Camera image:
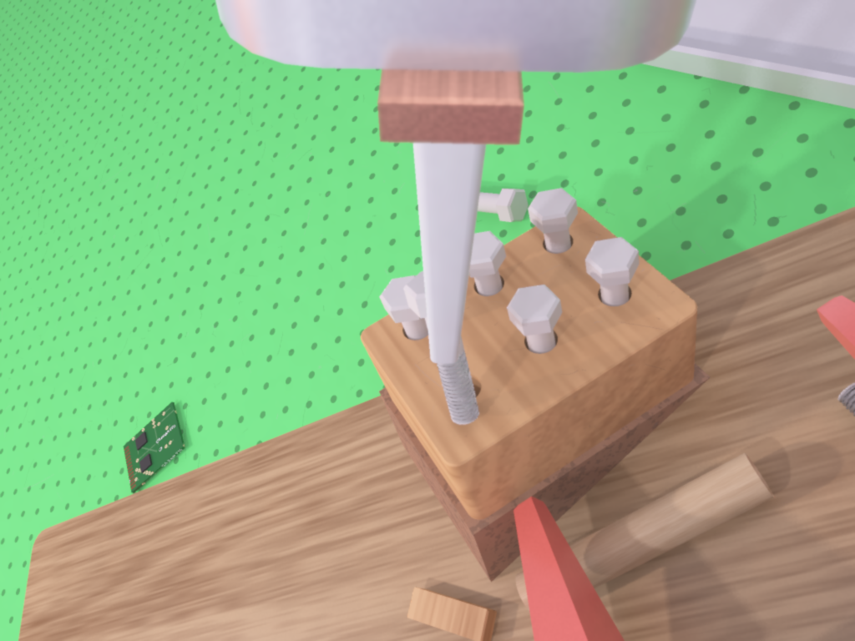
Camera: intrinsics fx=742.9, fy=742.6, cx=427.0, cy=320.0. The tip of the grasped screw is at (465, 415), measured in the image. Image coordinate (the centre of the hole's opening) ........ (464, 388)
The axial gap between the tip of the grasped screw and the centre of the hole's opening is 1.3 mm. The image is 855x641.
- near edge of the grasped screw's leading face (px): (469, 424)
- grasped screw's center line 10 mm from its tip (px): (458, 386)
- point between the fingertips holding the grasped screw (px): (445, 321)
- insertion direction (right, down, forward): [0.24, 0.61, 0.75]
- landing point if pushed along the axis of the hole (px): (466, 418)
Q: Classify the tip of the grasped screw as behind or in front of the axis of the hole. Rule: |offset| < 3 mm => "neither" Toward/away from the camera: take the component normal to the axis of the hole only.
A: in front
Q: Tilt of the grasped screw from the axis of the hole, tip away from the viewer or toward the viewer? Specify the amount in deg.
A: toward, 17.2°
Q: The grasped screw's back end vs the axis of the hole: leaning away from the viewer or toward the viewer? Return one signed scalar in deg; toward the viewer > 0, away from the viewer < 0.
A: -17.2
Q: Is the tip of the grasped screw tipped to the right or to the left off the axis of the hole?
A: left
